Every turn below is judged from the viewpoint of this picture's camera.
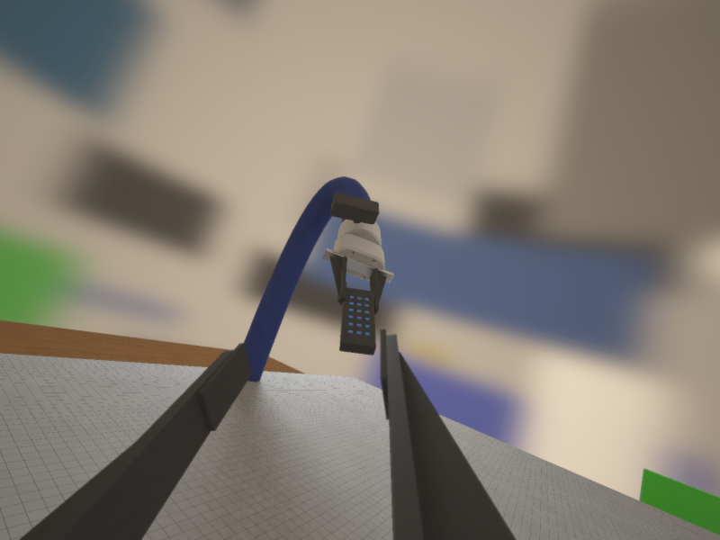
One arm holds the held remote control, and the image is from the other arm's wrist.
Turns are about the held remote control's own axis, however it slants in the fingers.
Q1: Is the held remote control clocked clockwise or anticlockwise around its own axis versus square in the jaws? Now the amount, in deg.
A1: anticlockwise, 14°
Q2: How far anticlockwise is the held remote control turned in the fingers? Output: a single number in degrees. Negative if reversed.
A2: 14
